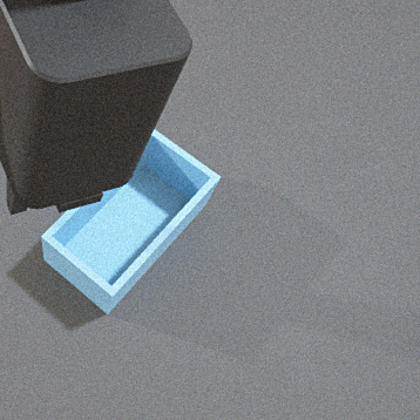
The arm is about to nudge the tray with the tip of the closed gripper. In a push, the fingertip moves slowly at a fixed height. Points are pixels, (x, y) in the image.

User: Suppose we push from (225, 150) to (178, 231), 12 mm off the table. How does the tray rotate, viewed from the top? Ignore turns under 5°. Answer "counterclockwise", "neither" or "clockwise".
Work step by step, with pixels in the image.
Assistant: In the image, it goes mostly down.
The center of mass is at (128, 222).
The push's line passes right of the center of mass.
Pushing down, right of the center of mass, turns it clockwise.
Answer: clockwise
